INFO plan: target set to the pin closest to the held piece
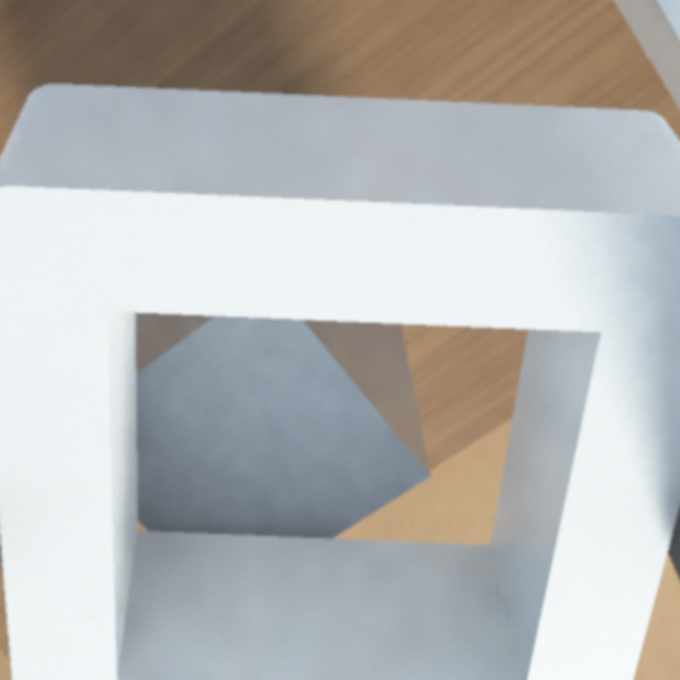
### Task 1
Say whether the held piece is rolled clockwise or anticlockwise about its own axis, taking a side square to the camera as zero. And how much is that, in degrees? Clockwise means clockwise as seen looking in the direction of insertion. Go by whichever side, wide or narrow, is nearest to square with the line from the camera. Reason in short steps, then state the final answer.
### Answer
Across its leading end, its midline runs from (39,371) to (612,395)
Square to the camera, that would run from (43,403) to (617,362)
So it's rolled about 7° clockwise
Final answer: Clockwise, 7 deg
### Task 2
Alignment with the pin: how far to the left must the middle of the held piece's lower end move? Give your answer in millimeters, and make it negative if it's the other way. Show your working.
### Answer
Leading end at (327,383), pin at (243,455)
Gap along the axis ≈ 1.3 mm
Pushed straight on, it lands at (326,376)
Its miss has a component of 84.4 px to the right
Scale that way ≈ 10.94 px/mm
Offset = 84.4 / 10.94 = 7.7 mm
Final answer: +7.7
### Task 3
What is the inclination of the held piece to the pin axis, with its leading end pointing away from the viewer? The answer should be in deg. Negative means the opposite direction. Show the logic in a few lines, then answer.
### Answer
If it were straight, the held piece would be seen about 27° from end-on
It's seen about 29° from end-on
Its rear end leans 29 - 27 = 2° away from the viewer, so its leading end points toward the viewer
Final answer: -2
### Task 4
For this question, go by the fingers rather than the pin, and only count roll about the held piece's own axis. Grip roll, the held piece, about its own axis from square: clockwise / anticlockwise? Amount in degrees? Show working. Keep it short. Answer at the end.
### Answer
Across its leading end, its midline runs from (39,371) to (612,395)
Square in the fingers, that would run from (40,383) to (615,382)
So it's rolled about 3° clockwise
Final answer: Clockwise, 3 deg
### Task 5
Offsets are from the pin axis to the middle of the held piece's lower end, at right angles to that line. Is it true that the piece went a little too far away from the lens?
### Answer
No
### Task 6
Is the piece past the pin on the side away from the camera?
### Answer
No
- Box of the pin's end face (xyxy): [53, 277, 431, 608]
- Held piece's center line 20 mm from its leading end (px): (335,511)
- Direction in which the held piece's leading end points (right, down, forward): [0.01, -0.58, 0.82]
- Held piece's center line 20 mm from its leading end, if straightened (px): (336,501)
